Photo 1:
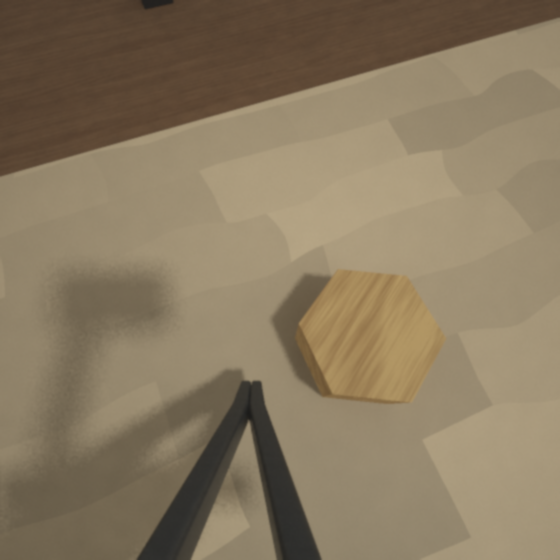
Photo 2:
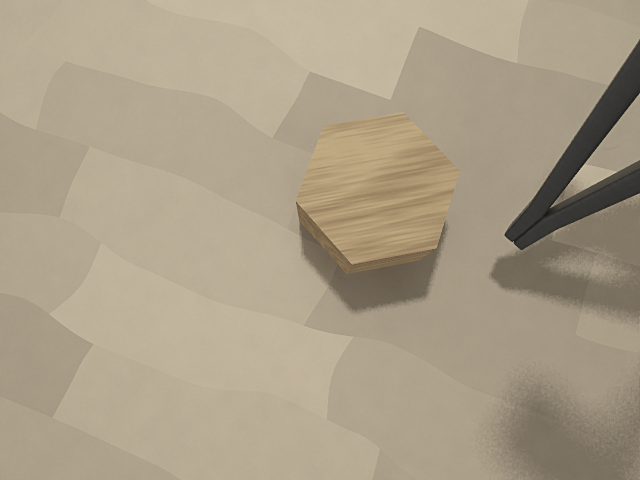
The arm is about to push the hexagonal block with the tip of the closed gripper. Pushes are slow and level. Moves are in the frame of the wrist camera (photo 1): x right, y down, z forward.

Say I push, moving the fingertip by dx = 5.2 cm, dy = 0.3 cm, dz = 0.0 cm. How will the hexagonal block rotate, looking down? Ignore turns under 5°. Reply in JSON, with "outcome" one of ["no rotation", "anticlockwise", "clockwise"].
{"outcome": "anticlockwise"}

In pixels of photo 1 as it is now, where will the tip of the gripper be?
(371, 397)

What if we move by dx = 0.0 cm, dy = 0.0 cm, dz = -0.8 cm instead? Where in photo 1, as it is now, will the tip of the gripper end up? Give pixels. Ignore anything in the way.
(249, 397)

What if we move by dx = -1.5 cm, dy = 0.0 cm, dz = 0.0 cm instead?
(217, 390)
